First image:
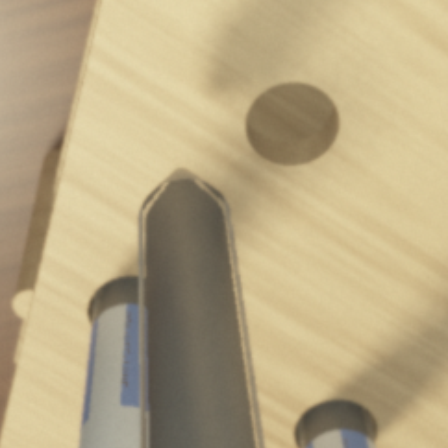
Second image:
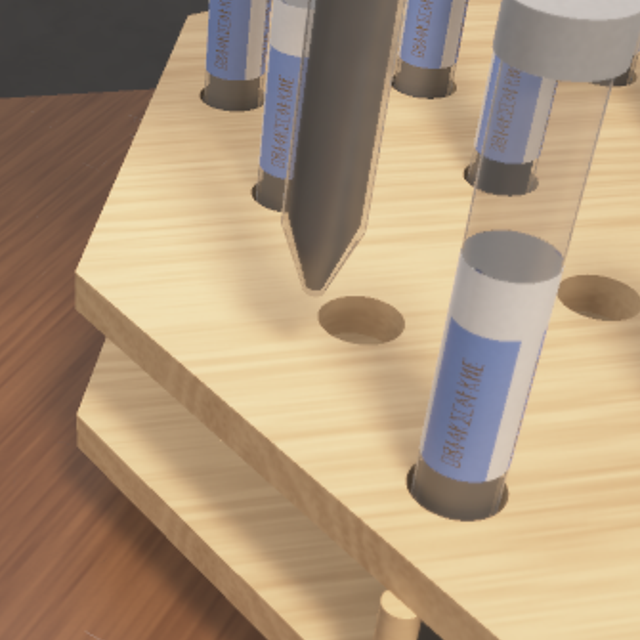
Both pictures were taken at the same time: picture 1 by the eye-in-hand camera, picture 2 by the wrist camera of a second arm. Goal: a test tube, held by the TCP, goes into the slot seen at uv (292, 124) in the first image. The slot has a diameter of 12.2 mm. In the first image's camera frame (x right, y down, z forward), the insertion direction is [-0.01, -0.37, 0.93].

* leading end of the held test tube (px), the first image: [181, 176]
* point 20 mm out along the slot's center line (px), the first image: [308, 207]
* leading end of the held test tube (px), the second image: [313, 291]
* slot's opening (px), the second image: [361, 319]
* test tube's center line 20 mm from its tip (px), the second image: [335, 143]
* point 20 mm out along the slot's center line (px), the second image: [381, 190]
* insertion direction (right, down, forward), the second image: [-0.03, 0.75, 0.66]
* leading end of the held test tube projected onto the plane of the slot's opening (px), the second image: [304, 365]
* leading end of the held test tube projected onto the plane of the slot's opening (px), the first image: [181, 131]
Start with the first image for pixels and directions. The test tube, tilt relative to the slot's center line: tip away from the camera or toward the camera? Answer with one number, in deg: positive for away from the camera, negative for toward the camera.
0
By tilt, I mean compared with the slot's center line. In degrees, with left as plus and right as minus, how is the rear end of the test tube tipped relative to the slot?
-2°
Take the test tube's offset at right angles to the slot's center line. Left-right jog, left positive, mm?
-14.3 mm
